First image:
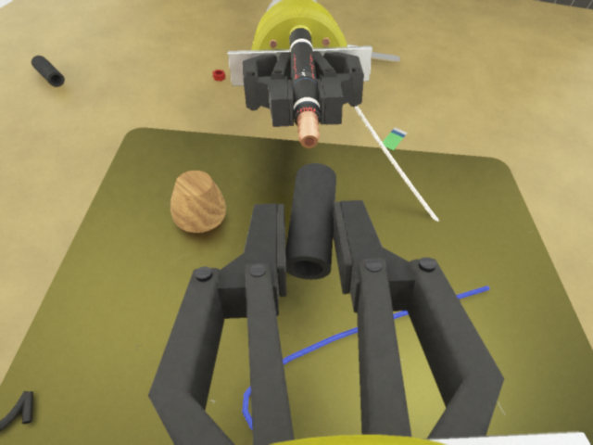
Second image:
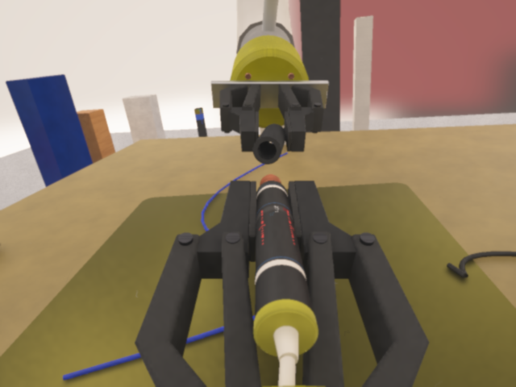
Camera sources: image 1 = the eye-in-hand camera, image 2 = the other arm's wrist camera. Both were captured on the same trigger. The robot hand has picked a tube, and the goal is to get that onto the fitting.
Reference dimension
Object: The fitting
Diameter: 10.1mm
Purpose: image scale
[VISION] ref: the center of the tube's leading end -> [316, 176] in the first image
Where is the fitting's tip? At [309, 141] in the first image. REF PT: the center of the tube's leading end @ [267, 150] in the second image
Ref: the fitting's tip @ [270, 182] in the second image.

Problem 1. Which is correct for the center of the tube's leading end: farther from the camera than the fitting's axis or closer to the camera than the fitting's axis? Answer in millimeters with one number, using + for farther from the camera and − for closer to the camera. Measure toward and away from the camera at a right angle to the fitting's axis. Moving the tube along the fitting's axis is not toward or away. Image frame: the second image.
-8

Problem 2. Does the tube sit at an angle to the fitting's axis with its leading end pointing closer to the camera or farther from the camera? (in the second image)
Closer

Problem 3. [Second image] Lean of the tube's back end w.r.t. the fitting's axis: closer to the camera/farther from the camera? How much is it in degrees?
Farther, 1.5°

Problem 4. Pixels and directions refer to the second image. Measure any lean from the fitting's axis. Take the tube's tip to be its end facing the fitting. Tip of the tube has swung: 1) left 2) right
1

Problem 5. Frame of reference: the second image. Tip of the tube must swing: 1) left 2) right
2

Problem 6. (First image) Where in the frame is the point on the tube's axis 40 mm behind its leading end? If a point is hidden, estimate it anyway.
[307, 264]

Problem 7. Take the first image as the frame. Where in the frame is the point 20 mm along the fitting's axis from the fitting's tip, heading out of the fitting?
[312, 173]

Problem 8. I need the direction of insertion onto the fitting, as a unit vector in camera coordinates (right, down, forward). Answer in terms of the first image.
[-0.04, -0.80, 0.59]

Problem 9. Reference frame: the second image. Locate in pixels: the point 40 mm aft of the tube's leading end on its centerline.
[274, 136]

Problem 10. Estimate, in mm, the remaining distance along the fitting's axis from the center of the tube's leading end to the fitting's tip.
29 mm

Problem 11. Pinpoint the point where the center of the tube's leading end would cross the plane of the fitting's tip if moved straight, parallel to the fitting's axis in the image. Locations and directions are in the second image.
[268, 166]

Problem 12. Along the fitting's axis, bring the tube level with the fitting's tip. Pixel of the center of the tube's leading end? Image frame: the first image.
[311, 128]
